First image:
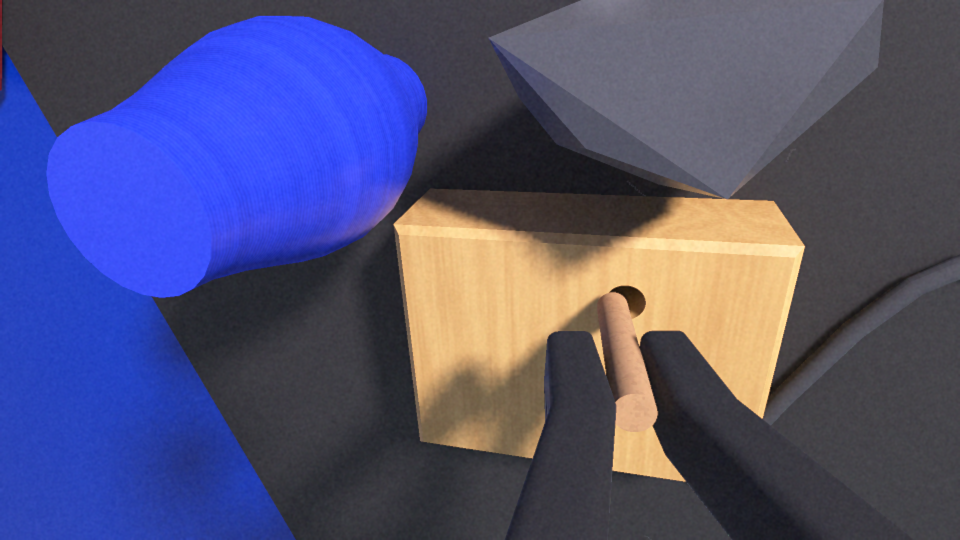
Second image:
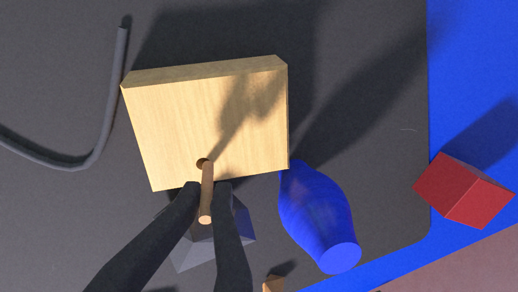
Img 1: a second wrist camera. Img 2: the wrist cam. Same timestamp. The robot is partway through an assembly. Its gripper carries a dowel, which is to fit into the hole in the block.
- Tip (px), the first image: (612, 306)
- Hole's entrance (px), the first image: (625, 302)
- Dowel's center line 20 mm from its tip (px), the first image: (620, 344)
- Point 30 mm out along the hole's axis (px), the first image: (623, 379)
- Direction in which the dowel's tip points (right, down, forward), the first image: [0.15, -0.32, 0.93]
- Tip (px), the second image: (208, 165)
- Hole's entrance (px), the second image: (203, 163)
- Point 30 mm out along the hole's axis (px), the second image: (205, 191)
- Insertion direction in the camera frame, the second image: [-0.20, -0.47, 0.86]
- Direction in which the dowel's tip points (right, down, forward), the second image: [-0.11, -0.60, 0.80]
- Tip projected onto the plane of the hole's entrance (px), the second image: (208, 163)
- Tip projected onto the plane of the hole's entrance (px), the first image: (612, 301)

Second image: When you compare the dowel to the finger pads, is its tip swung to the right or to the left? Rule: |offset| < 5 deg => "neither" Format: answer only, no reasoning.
Left

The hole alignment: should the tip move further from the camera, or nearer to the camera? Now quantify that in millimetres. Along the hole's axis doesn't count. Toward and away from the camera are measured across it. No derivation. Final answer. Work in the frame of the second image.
0 mm

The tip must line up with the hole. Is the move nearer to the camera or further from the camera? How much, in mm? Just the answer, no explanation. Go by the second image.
0 mm

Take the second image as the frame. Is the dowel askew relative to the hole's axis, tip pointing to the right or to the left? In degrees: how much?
4.9 deg right

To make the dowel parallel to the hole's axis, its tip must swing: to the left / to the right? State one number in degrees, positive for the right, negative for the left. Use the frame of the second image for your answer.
-4.9

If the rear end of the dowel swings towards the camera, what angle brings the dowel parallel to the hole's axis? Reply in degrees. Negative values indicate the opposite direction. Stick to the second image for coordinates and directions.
+8.2

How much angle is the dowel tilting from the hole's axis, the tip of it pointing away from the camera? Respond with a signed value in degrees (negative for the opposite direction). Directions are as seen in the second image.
-8.2
